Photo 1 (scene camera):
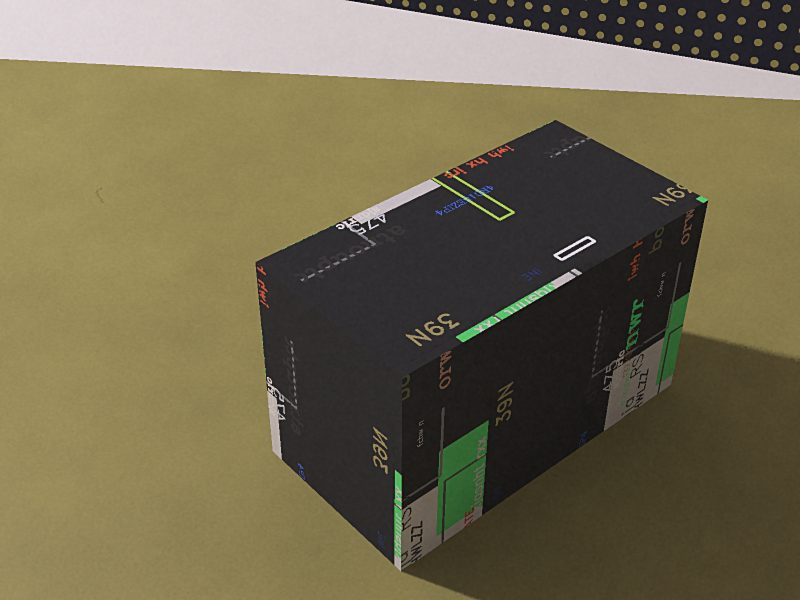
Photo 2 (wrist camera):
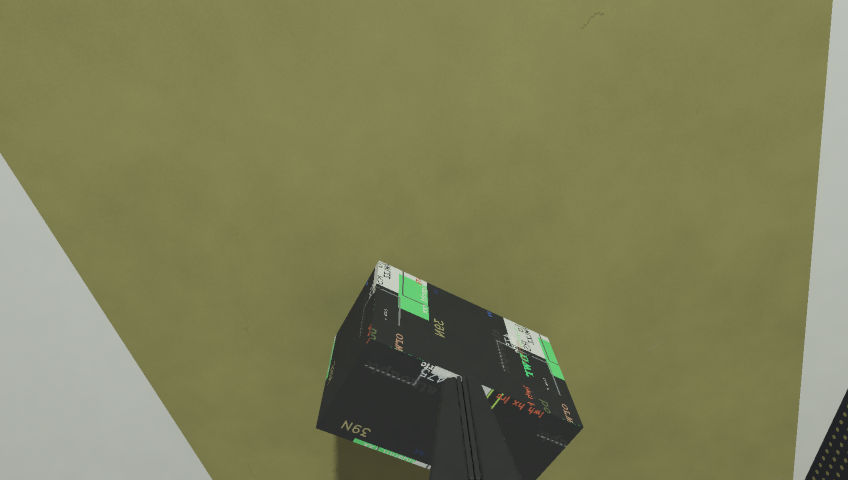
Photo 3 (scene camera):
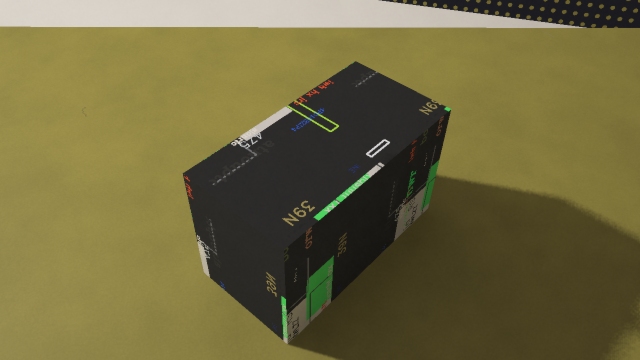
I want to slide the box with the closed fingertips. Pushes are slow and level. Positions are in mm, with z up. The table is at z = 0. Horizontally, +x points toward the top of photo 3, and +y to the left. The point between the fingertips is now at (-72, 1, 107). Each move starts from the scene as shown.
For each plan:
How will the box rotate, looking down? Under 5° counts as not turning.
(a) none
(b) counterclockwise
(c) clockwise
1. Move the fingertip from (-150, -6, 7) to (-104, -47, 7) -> a
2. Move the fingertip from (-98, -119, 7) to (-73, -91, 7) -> b
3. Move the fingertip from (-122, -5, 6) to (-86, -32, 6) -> c
